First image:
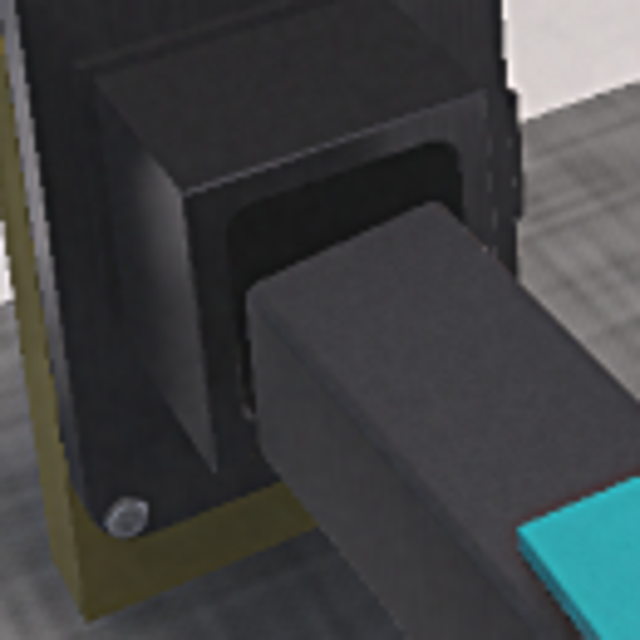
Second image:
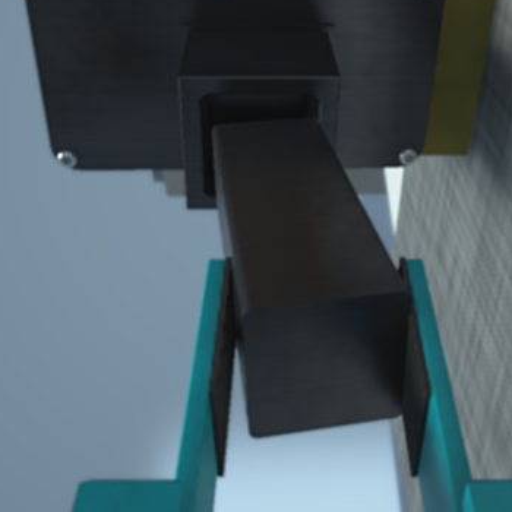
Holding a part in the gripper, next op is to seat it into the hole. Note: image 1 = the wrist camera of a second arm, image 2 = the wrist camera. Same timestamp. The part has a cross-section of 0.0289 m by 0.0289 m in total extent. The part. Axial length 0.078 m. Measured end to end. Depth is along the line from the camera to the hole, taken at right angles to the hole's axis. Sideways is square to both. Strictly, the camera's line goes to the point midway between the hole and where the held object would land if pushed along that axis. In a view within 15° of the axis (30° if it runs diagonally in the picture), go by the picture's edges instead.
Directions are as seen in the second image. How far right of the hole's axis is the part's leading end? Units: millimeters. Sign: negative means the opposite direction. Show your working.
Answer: Leading end at [267, 169], hole at [259, 147]
Gap along the axis ≈ 6.5 mm
Pushed straight in, it lands at [266, 157]
Its miss has a component of 6.7 px right
Scale that way ≈ 3.54 px/mm
Offset = 6.7 / 3.54 = 1.9 mm
Final answer: +1.9

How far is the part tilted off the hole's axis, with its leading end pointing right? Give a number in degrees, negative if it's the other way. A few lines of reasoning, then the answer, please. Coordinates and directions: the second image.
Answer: Leading end at [267, 169]
50 mm back along its center line: [299, 274]
If it were straight, that would be at [273, 294]
The difference has a component of 26.8 px right
At about 4.73 px/mm, that's 26.8 / 4.73 = 5.7 mm
Its back end leans asin(5.7 / 50) = 7° that way, so its leading end points left
Final answer: -7

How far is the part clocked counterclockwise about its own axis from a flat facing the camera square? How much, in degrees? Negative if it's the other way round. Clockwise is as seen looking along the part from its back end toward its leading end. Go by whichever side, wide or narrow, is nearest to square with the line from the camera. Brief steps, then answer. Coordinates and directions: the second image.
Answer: Across its leading end, its midline runs from [215, 173] to [318, 164]
Square to the camera, that would run from [217, 184] to [317, 153]
So it's rolled about 13° clockwise
Final answer: -13

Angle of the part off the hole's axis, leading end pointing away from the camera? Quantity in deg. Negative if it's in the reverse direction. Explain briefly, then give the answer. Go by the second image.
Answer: Leading end at [267, 169]
50 mm back along its center line: [299, 274]
If it were straight, that would be at [273, 294]
The difference has a component of 16.8 px toward the camera
At about 3.6 px/mm, that's 16.8 / 3.6 = 4.7 mm
Its back end leans asin(4.7 / 50) = 5° that way, so its leading end points away from the camera
Final answer: +5

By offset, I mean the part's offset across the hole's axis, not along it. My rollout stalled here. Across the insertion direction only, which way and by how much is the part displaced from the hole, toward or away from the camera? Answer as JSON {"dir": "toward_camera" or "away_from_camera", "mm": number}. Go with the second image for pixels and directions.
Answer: {"dir": "away_from_camera", "mm": 3.3}

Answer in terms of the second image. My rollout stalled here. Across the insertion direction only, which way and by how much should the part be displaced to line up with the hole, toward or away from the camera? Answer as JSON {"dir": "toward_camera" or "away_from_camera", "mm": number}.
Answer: {"dir": "toward_camera", "mm": 3.3}
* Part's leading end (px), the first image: [351, 327]
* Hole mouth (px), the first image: [352, 281]
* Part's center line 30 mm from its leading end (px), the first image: [478, 469]
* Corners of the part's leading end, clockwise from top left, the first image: [245, 288], [441, 196], [448, 363], [260, 459]
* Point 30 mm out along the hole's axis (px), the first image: [454, 404]
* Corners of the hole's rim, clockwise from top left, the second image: [199, 95], [320, 95], [315, 194], [203, 195]
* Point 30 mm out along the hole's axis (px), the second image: [261, 209]
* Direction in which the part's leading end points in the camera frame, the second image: [-0.17, -0.40, 0.90]
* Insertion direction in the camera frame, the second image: [-0.06, -0.50, 0.87]
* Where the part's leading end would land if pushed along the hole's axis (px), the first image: [331, 302]

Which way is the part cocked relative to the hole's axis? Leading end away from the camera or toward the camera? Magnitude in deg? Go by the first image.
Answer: Toward, 8 degrees
